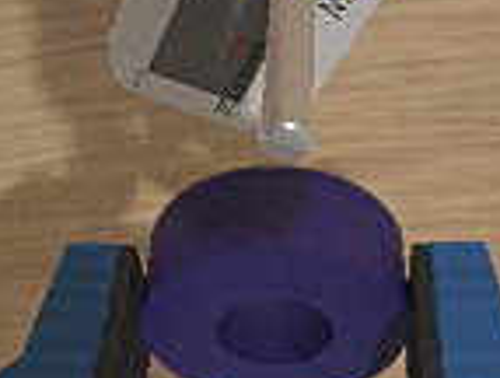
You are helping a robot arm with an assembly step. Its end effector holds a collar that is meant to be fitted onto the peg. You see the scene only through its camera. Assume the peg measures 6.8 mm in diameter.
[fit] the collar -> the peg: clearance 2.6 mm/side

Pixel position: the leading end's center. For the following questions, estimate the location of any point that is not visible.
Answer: [276, 251]

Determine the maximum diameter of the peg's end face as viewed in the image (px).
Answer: 45

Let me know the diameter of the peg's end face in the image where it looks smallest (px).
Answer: 32

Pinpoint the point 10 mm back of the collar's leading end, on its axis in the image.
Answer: [275, 328]

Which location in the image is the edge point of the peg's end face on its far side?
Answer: [284, 161]

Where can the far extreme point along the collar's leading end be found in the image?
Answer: [273, 322]

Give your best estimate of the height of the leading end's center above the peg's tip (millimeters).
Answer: 20

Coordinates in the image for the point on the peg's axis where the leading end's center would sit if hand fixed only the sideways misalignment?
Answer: [279, 268]

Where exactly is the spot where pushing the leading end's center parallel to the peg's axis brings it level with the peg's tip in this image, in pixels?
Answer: [283, 127]

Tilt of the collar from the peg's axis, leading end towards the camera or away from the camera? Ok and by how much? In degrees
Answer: 2° towards

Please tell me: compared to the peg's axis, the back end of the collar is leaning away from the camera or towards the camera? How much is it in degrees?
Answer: 2° away

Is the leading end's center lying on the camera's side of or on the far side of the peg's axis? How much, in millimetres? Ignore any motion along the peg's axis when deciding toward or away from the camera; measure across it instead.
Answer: 3 mm to the camera's side

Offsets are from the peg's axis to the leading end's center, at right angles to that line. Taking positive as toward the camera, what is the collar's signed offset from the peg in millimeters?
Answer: +3 mm
